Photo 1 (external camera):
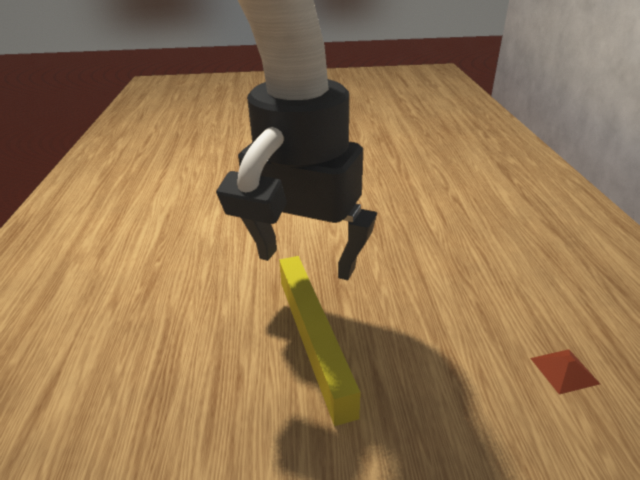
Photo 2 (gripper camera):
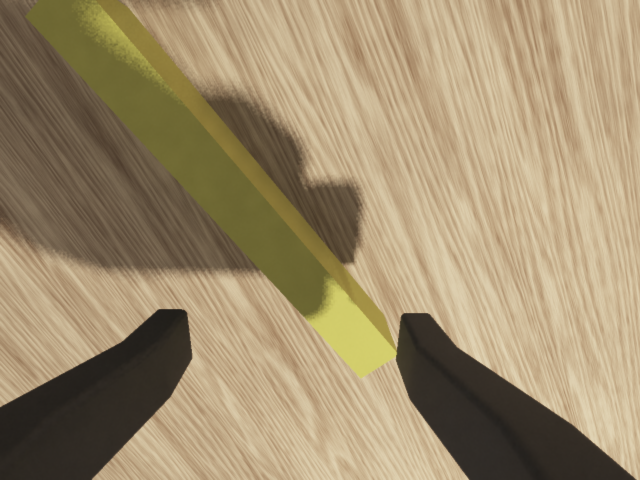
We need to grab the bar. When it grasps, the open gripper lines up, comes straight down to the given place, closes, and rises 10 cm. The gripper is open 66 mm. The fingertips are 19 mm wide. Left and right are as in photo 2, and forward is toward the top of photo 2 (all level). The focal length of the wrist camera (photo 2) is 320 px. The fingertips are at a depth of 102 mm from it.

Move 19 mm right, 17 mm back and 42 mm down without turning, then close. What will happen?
It's held firmly, and lifts cleanly.
